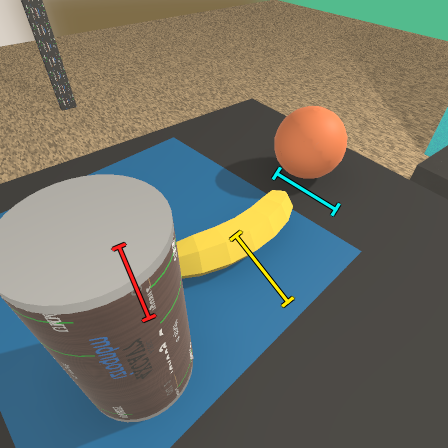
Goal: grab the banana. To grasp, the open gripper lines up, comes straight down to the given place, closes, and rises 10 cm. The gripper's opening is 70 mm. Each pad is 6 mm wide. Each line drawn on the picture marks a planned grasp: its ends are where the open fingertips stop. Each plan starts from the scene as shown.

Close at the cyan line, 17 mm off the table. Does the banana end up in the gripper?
No.

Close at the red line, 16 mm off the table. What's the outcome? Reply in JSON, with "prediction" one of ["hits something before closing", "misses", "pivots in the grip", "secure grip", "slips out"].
{"prediction": "hits something before closing"}
